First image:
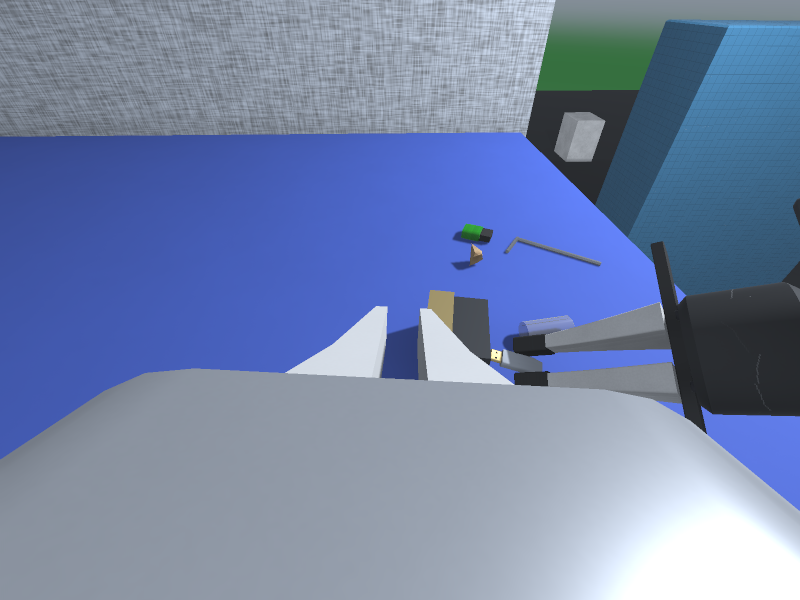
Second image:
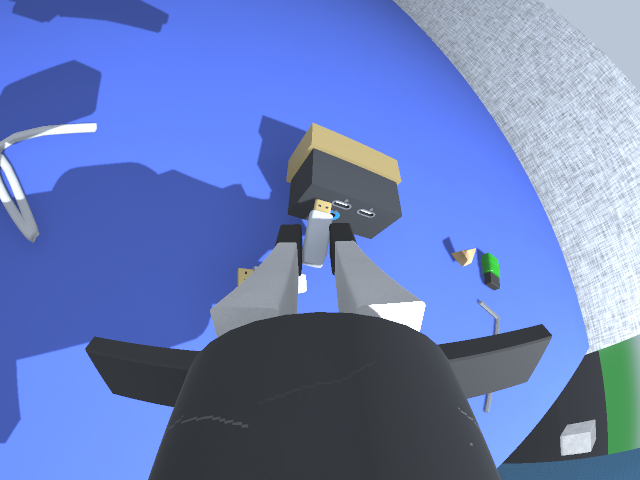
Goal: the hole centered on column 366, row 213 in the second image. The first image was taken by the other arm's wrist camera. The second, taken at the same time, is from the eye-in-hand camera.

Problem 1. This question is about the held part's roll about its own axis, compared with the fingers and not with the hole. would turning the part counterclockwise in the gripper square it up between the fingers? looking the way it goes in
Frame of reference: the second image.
yes
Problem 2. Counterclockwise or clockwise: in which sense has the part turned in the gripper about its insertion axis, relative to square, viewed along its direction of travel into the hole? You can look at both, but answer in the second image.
Clockwise
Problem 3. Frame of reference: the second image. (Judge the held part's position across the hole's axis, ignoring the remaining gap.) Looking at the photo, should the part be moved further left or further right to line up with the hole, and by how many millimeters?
Further right, 21 mm
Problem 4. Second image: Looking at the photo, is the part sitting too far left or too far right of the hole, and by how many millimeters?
Too far left, 21 mm
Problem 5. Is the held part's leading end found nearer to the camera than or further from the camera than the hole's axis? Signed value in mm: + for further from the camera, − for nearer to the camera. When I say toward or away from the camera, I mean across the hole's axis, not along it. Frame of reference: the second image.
-13
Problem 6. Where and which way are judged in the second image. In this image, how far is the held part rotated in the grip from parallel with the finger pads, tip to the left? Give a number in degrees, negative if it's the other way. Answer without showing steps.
-11
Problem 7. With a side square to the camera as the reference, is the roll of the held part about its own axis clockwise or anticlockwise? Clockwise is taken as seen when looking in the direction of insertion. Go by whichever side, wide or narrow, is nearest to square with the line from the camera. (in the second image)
Clockwise
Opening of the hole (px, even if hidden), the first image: (487, 325)
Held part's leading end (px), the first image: (490, 354)
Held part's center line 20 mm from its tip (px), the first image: (521, 363)
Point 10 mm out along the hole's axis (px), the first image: (501, 327)
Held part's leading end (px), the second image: (323, 201)
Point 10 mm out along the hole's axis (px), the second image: (367, 229)
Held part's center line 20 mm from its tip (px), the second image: (316, 239)
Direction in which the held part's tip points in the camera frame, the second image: [0.17, -0.90, 0.40]
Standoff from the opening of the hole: 1 mm
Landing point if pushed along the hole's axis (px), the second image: (323, 199)
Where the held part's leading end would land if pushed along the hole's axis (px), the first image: (488, 354)
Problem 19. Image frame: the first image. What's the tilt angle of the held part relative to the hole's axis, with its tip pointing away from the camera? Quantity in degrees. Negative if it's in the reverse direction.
-4
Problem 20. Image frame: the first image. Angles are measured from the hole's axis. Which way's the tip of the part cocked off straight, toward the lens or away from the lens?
Toward
